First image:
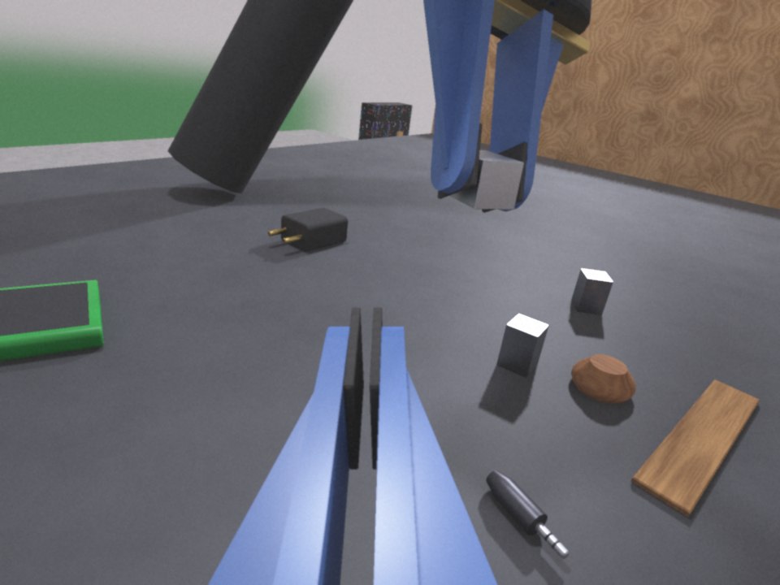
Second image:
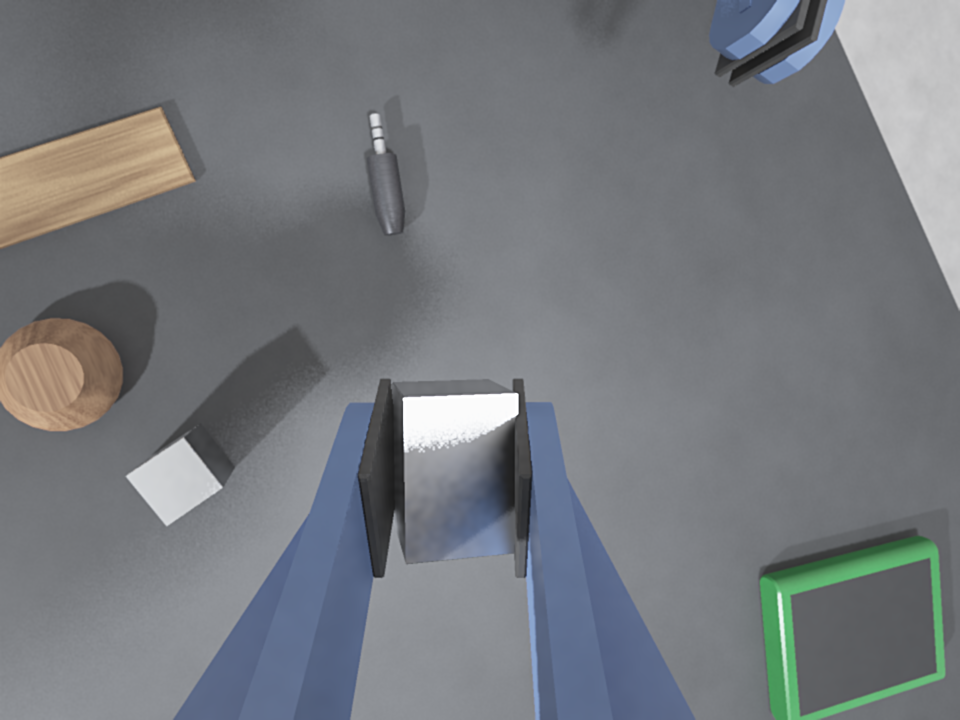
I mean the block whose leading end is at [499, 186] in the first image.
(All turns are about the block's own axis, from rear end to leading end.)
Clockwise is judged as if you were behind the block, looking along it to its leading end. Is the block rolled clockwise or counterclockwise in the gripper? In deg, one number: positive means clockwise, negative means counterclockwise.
14
